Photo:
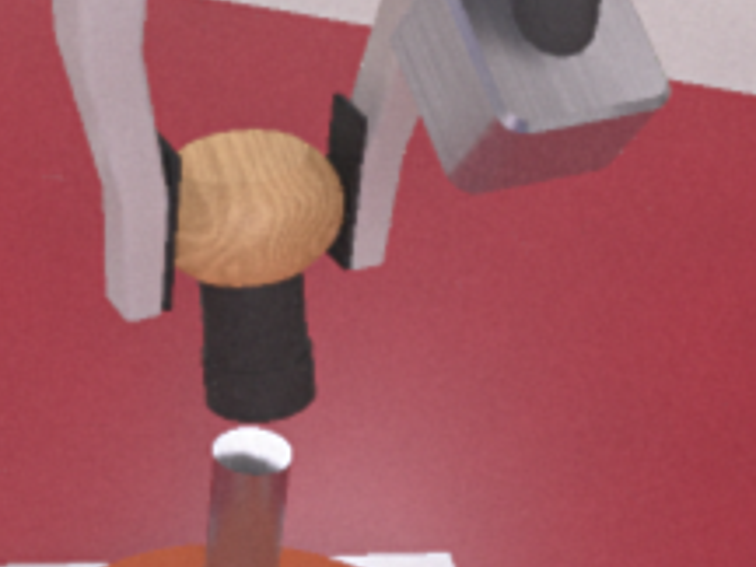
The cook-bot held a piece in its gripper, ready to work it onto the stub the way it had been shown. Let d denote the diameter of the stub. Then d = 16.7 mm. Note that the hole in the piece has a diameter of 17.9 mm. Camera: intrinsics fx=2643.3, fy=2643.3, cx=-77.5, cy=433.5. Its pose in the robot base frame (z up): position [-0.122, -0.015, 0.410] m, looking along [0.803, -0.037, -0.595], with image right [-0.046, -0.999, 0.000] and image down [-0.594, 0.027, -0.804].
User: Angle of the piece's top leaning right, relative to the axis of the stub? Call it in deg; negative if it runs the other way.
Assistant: -9
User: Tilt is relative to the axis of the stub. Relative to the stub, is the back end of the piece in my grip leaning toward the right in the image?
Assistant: No
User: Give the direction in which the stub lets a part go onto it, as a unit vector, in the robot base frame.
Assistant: [0.00, 0.00, -1.00]
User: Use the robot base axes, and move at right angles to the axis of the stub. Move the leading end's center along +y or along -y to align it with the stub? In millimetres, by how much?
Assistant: 1.2 mm +y
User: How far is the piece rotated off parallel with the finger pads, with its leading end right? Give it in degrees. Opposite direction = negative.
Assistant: +4
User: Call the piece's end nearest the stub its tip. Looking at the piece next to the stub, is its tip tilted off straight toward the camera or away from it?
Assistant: Its tip is tilted off toward the camera.
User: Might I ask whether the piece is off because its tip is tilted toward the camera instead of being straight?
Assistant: Yes
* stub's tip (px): [252, 451]
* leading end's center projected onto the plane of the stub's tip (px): [256, 445]
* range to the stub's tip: 57.5 cm
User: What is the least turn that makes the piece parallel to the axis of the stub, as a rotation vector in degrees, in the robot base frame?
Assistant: [7, -8, 0]
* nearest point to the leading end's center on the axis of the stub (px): [256, 403]
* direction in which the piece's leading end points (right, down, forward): [0.13, 0.87, 0.47]
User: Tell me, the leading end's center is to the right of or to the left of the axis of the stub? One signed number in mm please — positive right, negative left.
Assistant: +0.7
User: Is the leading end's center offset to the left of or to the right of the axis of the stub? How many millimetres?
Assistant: 0.7 mm right
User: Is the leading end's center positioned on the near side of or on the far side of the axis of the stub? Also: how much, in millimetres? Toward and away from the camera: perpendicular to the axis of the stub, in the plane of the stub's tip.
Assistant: 2.3 mm to the far side
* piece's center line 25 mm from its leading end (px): [251, 292]
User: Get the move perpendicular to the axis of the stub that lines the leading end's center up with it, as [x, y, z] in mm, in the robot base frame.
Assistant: [-2.1, 1.2, 0.0]
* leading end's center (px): [260, 397]
